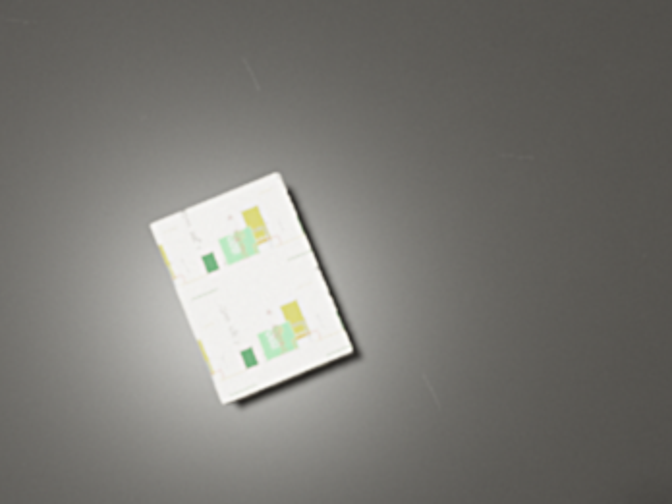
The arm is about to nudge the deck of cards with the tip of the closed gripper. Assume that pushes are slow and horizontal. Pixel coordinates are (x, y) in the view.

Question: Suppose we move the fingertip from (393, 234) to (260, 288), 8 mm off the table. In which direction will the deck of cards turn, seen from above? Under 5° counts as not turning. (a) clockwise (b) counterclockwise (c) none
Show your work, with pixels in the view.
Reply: In the view, it goes mostly left.
The center of mass is at (254, 290).
The push's line passes through the center of mass.
Pushing left, through the center of mass, slides it with almost no turn.
Answer: c
